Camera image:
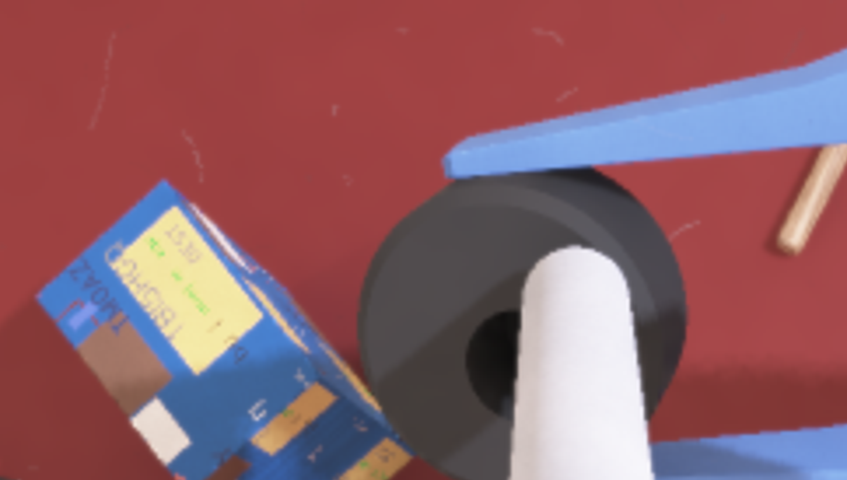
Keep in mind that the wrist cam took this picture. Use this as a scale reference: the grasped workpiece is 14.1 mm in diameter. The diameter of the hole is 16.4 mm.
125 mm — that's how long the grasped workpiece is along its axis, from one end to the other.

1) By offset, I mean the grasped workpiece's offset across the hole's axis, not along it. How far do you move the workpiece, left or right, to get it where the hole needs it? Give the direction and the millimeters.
9.2 mm left
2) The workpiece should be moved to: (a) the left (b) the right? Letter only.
a
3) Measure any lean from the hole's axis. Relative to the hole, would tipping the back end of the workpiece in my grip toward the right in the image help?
No
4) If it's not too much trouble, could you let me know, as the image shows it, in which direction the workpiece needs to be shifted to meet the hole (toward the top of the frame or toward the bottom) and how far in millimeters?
Toward the bottom of the frame, 11.3 mm
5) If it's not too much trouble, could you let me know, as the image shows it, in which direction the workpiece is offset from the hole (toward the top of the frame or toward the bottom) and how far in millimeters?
Toward the top of the frame, 11.3 mm
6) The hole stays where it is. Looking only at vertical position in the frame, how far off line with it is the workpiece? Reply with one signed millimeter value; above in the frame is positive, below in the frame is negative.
+11.3 mm
